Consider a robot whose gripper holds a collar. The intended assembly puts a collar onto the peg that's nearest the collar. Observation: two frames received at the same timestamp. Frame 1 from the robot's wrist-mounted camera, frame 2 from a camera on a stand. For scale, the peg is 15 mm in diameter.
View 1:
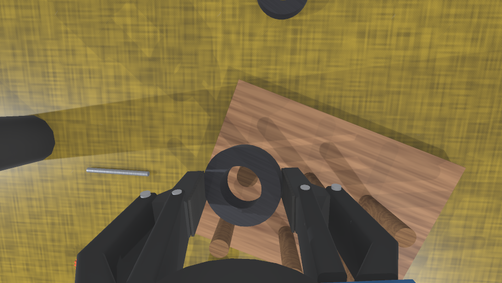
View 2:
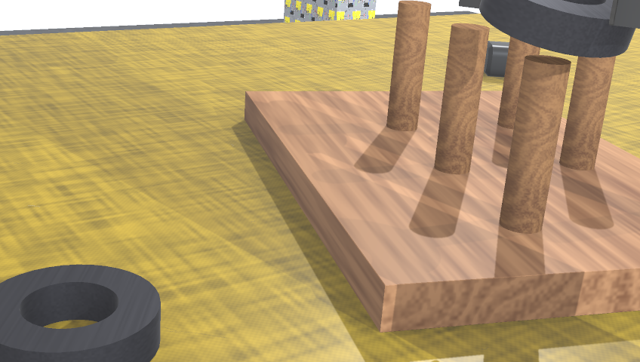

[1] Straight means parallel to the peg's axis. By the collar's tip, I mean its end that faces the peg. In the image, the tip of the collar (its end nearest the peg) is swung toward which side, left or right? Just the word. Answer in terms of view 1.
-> right
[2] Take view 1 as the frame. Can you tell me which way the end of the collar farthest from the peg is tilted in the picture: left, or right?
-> Left
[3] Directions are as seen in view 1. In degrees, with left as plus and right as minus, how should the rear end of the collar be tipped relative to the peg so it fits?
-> -13°
